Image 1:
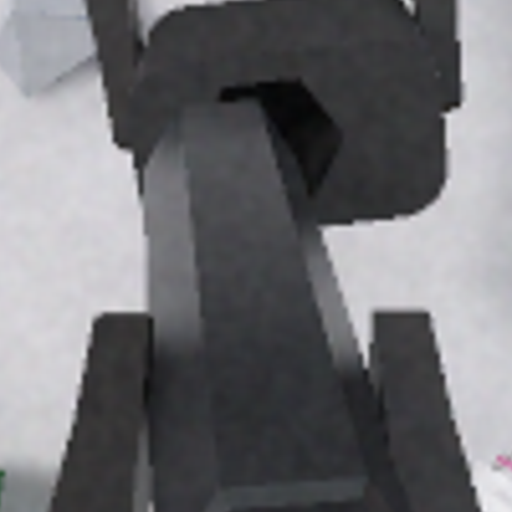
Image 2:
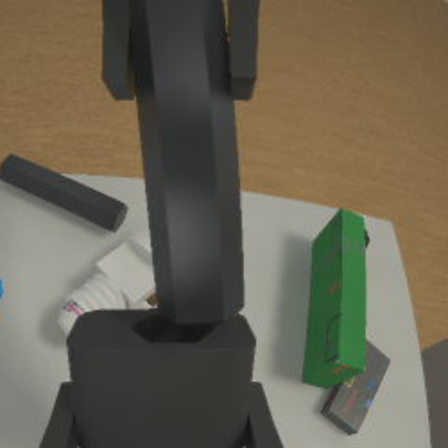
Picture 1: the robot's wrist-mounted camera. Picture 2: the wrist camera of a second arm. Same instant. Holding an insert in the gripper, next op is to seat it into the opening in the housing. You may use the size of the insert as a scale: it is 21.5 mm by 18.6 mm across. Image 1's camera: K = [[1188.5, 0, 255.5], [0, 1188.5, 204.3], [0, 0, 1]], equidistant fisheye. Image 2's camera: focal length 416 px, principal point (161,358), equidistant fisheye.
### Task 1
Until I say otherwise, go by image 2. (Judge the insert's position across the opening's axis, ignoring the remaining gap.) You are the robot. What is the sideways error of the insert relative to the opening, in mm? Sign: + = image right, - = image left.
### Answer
+7.0 mm
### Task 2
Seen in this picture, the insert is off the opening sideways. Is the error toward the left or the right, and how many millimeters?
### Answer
Toward the right, 7.0 mm
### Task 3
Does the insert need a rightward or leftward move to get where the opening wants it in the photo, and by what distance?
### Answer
Leftward, 7.0 mm
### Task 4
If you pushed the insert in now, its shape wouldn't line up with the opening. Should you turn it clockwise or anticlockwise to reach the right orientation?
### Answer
Turn it anticlockwise.
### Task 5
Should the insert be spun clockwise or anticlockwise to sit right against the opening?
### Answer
anticlockwise
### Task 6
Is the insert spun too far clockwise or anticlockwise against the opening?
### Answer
clockwise
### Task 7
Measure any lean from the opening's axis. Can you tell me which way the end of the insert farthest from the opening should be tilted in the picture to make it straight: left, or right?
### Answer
Right
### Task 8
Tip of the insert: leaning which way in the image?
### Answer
Right
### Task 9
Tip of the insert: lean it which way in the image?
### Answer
Left
